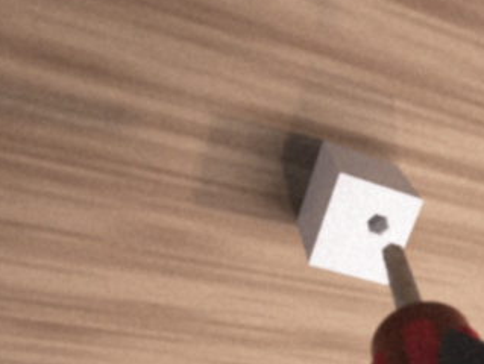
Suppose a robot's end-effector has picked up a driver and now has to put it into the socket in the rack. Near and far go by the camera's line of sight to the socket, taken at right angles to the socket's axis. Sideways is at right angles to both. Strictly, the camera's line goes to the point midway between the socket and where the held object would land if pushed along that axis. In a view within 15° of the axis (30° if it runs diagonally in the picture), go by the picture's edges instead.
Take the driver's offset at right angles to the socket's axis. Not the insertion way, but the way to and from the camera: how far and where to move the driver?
4.8 mm farther from the camera
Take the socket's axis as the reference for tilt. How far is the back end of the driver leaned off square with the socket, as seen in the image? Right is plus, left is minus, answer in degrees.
-5°
